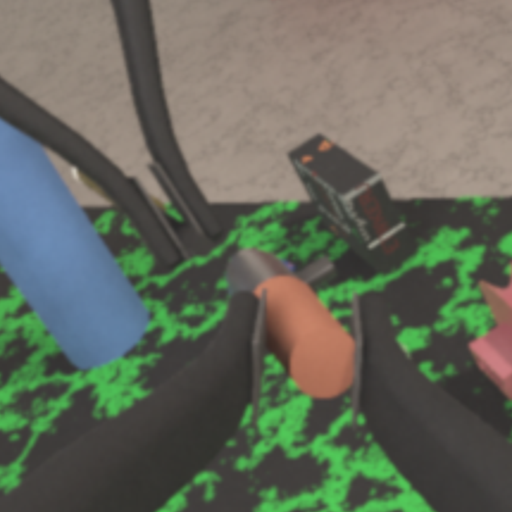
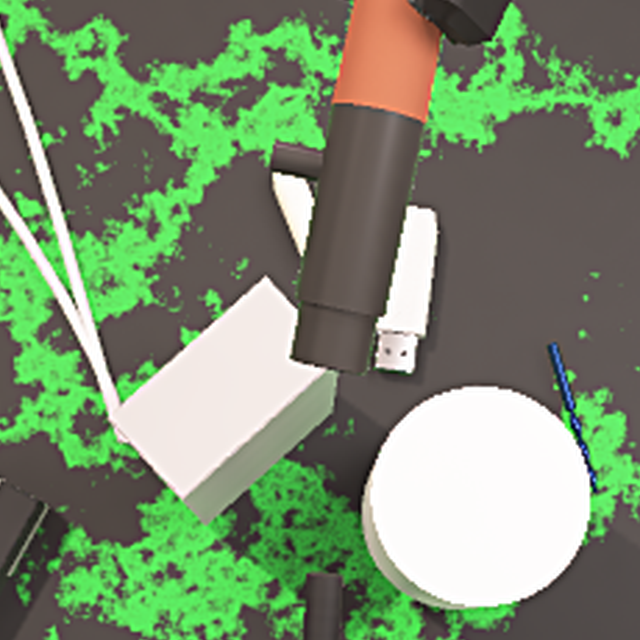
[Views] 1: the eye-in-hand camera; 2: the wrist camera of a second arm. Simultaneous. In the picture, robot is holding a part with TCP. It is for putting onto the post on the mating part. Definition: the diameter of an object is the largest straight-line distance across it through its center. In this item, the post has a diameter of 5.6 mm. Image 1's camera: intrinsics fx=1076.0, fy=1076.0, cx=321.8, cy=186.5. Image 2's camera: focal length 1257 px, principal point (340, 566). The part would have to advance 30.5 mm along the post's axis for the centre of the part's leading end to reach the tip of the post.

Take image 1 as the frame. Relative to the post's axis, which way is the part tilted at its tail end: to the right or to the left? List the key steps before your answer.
Leading end at (251, 273)
50 mm back along its center line: (297, 329)
If it were straight, that would be at (341, 330)
The difference has a component of 42.5 px to the left
At about 5.11 px/mm, that's 42.5 / 5.11 = 8.3 mm
Its tail end leans asin(8.3 / 50) = 10° that way, so its leading end points to the right
=> Left
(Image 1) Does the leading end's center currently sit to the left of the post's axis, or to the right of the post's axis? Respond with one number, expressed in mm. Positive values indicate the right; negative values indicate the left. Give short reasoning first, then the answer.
Leading end at (251, 273), post at (203, 247)
Gap along the axis ≈ 30.5 mm
Pushed straight on, it lands at (211, 247)
Its miss has a component of 7.5 px to the right
Scale that way ≈ 3.85 px/mm
Offset = 7.5 / 3.85 = 1.9 mm
=> 1.9
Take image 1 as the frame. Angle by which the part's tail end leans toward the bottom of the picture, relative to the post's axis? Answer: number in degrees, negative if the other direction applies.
-1
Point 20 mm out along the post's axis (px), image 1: (228, 263)
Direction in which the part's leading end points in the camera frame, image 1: [-0.23, -0.13, 0.96]
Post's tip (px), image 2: (325, 574)
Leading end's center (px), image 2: (328, 367)
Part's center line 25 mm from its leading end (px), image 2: (362, 194)
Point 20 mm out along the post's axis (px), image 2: (334, 440)
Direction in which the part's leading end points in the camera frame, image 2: [-0.20, 0.96, 0.20]
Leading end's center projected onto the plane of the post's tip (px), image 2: (314, 573)
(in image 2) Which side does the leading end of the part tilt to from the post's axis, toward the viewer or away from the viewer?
Away
